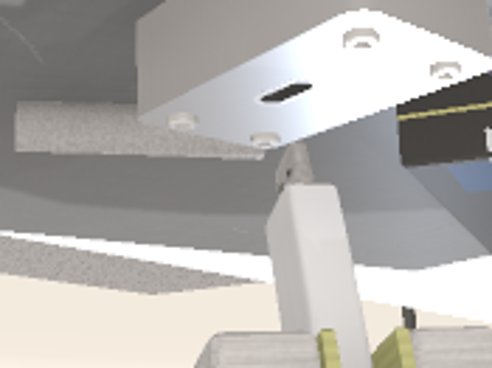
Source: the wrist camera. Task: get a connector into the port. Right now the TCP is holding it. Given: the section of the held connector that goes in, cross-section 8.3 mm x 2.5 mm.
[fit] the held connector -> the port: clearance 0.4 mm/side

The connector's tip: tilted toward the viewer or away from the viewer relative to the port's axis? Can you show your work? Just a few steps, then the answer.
If it were straight, the connector would be seen about 74° from end-on
It's seen about 57° from end-on
Its back end leans 74 - 57 = 17° toward the viewer, so its tip points away from the viewer
Answer: Away
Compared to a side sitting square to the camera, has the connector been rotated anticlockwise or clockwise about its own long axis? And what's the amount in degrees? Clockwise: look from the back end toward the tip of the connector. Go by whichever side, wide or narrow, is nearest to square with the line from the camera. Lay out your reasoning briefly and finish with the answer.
Across its tip, its midline runs from (280, 159) to (298, 159)
Square to the camera, that would run from (280, 161) to (299, 157)
So it's rolled about 23° clockwise
Answer: 23 deg clockwise
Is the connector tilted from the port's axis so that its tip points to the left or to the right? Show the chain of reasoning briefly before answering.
Tip at (289, 159)
20 mm back along its center line: (317, 299)
If it were straight, that would be at (293, 314)
The difference has a component of 23.5 px to the right
At about 8.09 px/mm, that's 23.5 / 8.09 = 2.9 mm
Its back end leans asin(2.9 / 20) = 8° that way, so its tip points to the left
Answer: Left
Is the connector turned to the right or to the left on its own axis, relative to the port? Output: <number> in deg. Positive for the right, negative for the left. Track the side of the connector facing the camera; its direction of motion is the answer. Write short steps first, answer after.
Across its tip, its midline runs from (280, 159) to (298, 159)
Matched to the port, that would run from (282, 156) to (297, 161)
So it's rolled about 23° to the left
Answer: -23
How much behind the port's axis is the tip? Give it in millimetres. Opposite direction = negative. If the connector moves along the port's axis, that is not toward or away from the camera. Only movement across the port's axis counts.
-0.1
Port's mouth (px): (286, 92)
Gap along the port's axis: 9.2 mm
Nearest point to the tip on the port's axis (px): (289, 159)
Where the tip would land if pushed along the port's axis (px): (286, 92)
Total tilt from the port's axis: 20 deg
